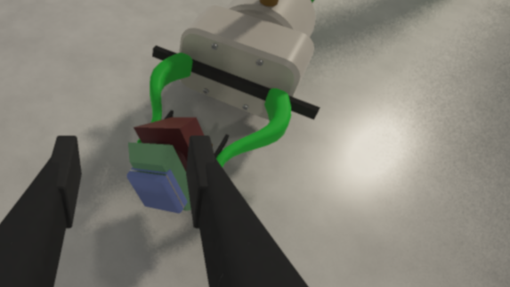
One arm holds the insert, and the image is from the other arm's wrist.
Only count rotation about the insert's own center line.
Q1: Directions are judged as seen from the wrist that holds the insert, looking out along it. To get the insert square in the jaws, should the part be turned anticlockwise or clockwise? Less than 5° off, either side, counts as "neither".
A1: anticlockwise
